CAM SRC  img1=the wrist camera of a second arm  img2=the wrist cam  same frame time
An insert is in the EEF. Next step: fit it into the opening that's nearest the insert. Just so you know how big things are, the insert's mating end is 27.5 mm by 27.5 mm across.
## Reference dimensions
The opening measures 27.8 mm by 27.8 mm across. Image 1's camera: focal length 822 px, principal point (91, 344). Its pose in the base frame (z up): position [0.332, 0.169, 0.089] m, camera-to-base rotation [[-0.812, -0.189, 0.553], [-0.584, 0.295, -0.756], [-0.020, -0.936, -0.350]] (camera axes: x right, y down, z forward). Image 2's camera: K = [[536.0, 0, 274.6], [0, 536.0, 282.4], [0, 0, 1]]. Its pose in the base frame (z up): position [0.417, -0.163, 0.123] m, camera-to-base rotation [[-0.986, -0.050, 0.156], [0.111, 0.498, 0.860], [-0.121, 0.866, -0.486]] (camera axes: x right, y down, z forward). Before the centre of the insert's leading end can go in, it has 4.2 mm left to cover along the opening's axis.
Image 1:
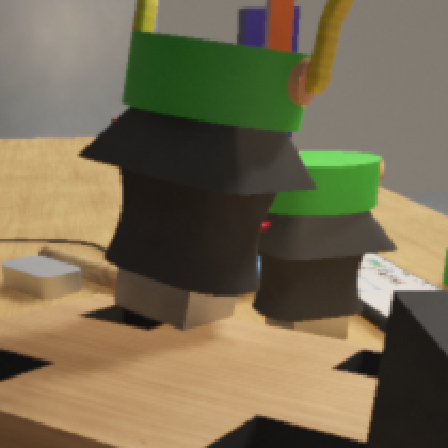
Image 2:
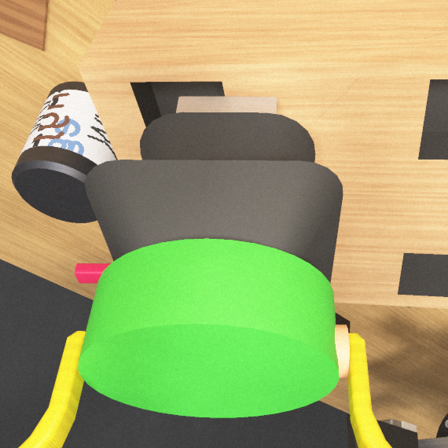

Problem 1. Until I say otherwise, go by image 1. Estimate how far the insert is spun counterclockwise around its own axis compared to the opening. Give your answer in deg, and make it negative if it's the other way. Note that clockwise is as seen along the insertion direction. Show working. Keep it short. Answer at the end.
Across its leading end, its midline runs from (141, 299) to (206, 323)
Matched to the opening, that would run from (139, 299) to (208, 323)
So it's rolled about 6° clockwise
=> -6

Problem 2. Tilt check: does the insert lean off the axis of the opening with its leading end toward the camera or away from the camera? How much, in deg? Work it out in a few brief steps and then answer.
If it were straight, the insert would be seen about 77° from end-on
It's seen about 73° from end-on
Its back end leans 77 - 73 = 4° toward the camera, so its leading end points away from the camera
=> Away, 4°

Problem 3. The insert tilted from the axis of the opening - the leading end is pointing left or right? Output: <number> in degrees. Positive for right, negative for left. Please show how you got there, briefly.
Leading end at (173, 311)
50 mm back along its center line: (201, 152)
If it were straight, that would be at (184, 150)
The difference has a component of 17.2 px right
At about 3.35 px/mm, that's 17.2 / 3.35 = 5.1 mm
Its back end leans asin(5.1 / 50) = 6° that way, so its leading end points left
=> -6

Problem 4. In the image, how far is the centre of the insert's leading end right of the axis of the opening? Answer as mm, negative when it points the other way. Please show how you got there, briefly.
Leading end at (173, 311), opening at (135, 315)
Gap along the axis ≈ 4.2 mm
Pushed straight in, it lands at (172, 323)
Its miss has a component of 37.6 px right
Scale that way ≈ 3.08 px/mm
Offset = 37.6 / 3.08 = 12.2 mm
=> 12.2

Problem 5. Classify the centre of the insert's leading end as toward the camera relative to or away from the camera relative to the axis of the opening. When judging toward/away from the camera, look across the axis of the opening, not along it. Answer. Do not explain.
Toward

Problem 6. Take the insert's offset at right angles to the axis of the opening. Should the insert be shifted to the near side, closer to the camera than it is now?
No

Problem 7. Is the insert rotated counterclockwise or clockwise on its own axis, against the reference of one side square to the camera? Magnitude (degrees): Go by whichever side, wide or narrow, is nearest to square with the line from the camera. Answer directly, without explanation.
Clockwise, 33°
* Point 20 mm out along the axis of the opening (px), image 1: (138, 255)
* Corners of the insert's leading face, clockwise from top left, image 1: (115, 304), (164, 294), (229, 317), (182, 330)
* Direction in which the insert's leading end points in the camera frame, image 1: [-0.14, 0.93, 0.34]
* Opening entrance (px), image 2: (186, 121)
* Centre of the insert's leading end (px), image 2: (231, 133)
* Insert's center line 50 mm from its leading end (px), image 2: (220, 264)
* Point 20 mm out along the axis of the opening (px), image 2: (170, 165)
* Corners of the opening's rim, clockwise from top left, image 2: (129, 82), (221, 81), (237, 156), (156, 155)
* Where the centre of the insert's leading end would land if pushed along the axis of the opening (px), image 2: (233, 124)

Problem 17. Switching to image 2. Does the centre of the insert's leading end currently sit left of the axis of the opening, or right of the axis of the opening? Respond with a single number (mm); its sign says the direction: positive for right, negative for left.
14.0

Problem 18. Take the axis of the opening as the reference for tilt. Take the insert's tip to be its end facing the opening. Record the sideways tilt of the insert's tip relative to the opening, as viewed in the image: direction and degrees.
Left, 6°

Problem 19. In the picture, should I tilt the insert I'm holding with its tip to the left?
No
